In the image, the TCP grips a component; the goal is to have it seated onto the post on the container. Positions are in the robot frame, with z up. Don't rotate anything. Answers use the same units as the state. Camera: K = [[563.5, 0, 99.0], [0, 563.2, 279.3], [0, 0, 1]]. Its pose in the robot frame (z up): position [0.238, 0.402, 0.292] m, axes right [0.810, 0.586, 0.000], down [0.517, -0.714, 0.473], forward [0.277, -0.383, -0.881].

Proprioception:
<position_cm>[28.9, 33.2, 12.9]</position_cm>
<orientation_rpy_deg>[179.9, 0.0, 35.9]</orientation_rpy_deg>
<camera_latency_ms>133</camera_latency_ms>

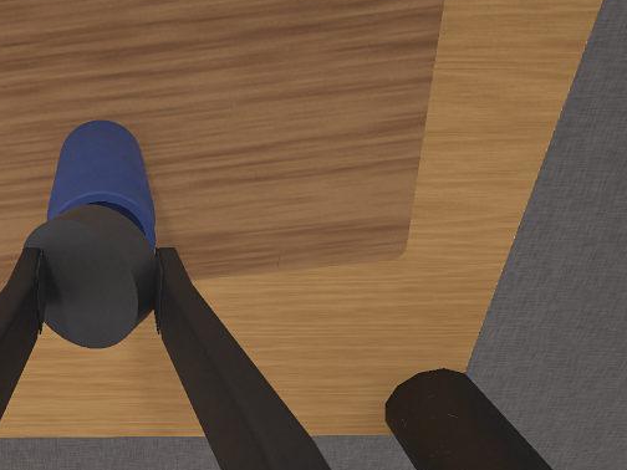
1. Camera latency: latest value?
133 ms
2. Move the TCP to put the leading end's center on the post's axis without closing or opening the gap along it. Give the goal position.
[28.9, 33.2, 12.9]
